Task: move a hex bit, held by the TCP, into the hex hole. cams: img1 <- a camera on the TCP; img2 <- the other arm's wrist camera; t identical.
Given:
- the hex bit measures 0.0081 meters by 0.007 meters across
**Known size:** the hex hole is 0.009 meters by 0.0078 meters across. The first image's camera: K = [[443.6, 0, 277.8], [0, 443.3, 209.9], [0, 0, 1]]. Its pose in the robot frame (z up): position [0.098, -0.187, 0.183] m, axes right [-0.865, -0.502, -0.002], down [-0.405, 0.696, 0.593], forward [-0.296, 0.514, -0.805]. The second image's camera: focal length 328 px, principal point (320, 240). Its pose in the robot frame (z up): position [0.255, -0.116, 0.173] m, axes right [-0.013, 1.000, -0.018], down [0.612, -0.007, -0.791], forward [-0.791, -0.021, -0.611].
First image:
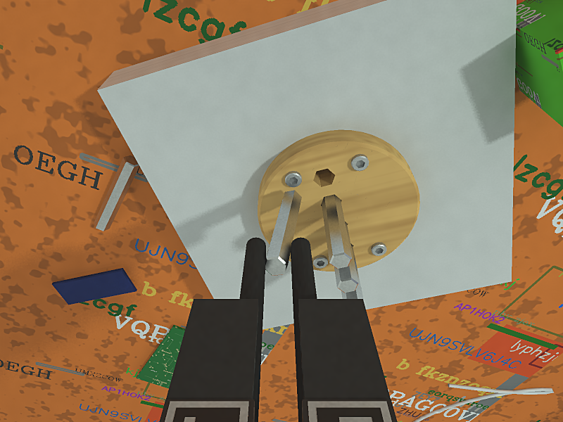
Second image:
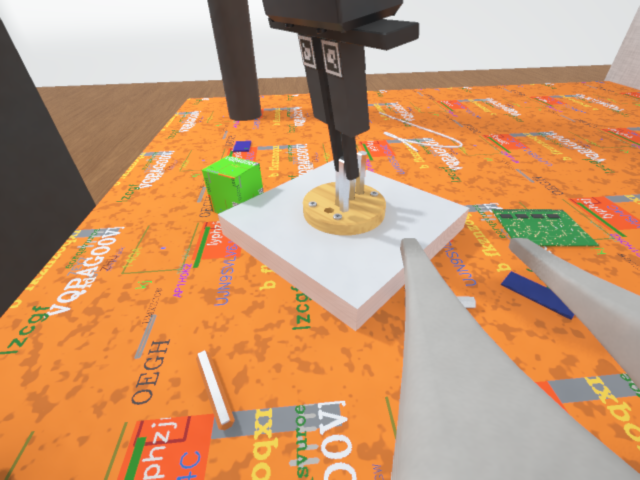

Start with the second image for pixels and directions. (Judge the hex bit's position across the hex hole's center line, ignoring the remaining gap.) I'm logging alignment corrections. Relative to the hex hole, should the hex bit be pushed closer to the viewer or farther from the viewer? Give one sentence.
It should be pushed farther from the viewer.
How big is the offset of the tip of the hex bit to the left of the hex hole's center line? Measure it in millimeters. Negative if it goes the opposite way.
-11.8
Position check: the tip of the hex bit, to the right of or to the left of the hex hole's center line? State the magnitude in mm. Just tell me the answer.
right, 11.8 mm
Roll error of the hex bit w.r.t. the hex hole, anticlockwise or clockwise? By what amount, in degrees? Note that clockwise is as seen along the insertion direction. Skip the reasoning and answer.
clockwise, 1 deg
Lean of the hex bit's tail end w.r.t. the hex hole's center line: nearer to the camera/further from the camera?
nearer
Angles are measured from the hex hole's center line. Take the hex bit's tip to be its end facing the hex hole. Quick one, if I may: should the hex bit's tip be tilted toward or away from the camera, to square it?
Toward
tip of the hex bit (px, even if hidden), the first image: (292, 198)
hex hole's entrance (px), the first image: (324, 177)
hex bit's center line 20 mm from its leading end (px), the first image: (285, 224)
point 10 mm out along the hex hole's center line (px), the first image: (326, 191)
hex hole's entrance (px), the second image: (329, 210)
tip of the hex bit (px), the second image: (344, 209)
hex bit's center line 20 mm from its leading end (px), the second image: (344, 188)
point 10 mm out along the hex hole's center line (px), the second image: (329, 199)
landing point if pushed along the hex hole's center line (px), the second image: (344, 216)
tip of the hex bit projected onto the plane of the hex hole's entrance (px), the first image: (291, 189)
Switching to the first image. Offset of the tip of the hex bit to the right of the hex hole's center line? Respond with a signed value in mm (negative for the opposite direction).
-13.5
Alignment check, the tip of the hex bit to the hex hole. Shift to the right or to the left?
right
